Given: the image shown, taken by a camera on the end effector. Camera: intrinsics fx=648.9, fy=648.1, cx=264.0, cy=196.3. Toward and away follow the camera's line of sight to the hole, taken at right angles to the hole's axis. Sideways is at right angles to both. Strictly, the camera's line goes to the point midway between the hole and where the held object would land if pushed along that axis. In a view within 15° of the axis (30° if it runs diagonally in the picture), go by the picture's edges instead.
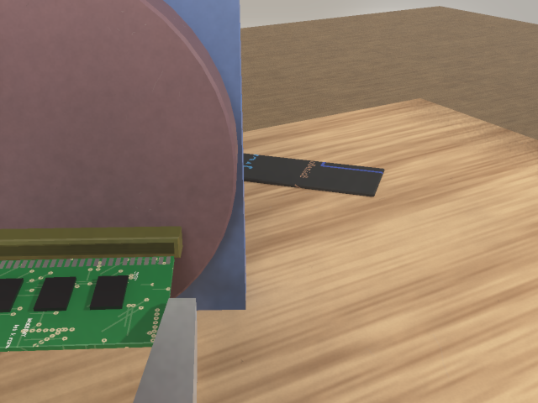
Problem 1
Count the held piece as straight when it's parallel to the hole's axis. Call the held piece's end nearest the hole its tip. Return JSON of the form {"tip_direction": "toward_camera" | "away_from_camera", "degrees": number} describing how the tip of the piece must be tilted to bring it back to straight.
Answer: {"tip_direction": "away_from_camera", "degrees": 3}
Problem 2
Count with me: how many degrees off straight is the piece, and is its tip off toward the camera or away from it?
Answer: 3 degrees, toward the camera.
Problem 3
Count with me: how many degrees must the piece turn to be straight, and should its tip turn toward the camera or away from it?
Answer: 3 degrees, away from the camera.
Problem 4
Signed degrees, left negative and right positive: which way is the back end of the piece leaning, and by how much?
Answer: +4°
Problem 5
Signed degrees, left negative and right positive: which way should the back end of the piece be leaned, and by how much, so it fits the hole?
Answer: -4°
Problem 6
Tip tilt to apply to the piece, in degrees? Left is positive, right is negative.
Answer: -4°
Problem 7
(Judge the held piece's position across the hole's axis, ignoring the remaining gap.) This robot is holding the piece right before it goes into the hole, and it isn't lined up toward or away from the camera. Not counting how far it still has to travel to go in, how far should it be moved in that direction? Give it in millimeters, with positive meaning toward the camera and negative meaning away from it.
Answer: +1 mm
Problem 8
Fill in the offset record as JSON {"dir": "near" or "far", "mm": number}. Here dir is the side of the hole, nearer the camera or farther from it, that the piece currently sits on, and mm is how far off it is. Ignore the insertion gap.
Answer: {"dir": "far", "mm": 1}
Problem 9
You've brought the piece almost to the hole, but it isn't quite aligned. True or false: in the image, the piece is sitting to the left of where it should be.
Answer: False
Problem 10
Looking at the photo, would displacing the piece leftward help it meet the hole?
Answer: Yes
